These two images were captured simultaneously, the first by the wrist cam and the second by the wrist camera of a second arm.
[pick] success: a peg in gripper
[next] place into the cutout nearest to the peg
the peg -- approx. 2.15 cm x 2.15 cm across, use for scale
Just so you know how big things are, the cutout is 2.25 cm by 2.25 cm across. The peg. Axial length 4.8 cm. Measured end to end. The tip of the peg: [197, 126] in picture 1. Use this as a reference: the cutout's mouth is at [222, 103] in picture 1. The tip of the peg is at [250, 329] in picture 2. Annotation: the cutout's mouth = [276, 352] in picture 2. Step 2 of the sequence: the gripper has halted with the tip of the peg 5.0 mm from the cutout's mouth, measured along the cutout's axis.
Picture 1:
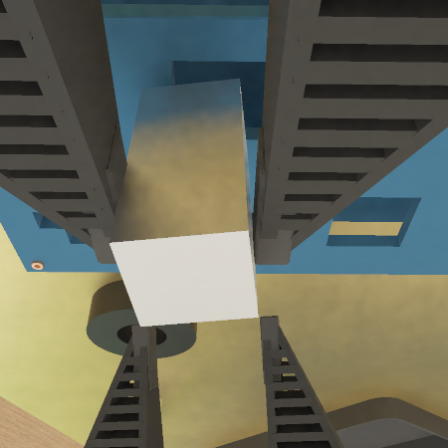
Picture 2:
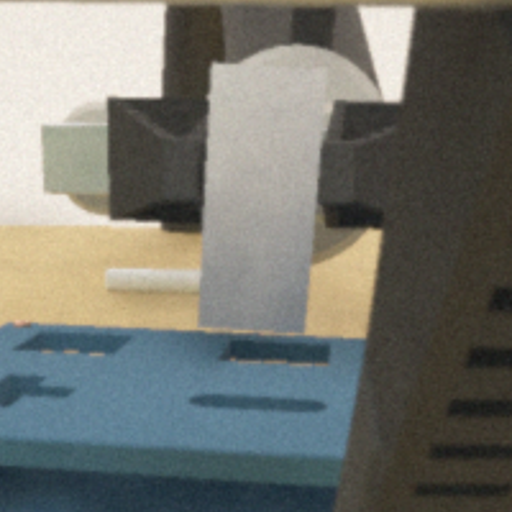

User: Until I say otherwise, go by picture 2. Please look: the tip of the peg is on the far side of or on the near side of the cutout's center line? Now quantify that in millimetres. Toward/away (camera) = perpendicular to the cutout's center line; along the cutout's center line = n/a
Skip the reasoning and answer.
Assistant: 2 mm to the near side

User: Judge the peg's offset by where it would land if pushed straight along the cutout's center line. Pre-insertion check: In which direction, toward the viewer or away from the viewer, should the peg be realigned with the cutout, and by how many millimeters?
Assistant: Away from the viewer, 2 mm

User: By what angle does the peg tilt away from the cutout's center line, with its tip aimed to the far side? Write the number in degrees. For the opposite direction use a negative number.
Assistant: -9

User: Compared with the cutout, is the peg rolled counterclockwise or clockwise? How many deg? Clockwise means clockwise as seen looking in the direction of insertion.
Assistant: 7 deg counterclockwise

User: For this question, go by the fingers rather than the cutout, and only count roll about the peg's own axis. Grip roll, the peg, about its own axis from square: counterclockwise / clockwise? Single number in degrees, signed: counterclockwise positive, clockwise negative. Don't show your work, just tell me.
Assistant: 7

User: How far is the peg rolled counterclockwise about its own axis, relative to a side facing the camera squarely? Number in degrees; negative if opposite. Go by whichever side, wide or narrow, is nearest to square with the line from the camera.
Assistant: 1

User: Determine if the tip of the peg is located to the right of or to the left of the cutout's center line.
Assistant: left

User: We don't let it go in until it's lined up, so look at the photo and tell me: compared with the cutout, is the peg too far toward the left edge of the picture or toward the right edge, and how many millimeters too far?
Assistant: Toward the left edge, 6 mm

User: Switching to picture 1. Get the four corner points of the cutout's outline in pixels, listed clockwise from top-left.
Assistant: [170, 60], [274, 61], [268, 139], [177, 139]

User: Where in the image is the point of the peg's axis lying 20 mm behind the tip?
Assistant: [195, 179]

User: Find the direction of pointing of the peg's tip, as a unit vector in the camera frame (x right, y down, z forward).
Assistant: [-0.02, -0.70, 0.72]

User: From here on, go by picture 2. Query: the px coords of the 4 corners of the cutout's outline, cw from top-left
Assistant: [230, 340], [331, 344], [328, 366], [217, 360]

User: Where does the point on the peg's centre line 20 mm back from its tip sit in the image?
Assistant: [256, 229]

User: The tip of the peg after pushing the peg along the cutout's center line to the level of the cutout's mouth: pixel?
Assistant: [249, 353]

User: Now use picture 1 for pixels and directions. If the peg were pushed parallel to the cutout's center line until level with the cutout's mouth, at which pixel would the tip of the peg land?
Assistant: [198, 111]
